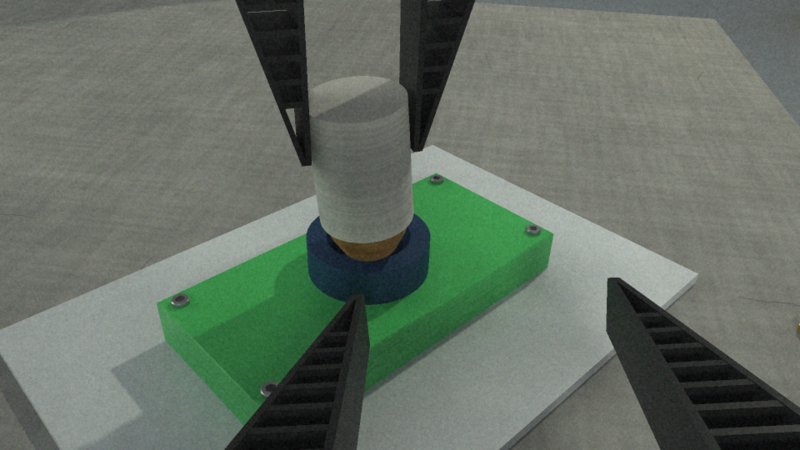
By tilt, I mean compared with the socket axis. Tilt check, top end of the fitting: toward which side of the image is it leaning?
Left
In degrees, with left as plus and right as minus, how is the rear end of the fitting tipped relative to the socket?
+4.5°
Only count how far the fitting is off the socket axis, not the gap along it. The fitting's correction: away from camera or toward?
Away from the camera.
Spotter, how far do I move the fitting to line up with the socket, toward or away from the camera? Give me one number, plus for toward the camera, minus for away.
-7 mm
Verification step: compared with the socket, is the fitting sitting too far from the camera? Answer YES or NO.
NO
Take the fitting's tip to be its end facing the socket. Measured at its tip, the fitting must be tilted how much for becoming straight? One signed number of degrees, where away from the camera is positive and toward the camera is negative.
-2.7°
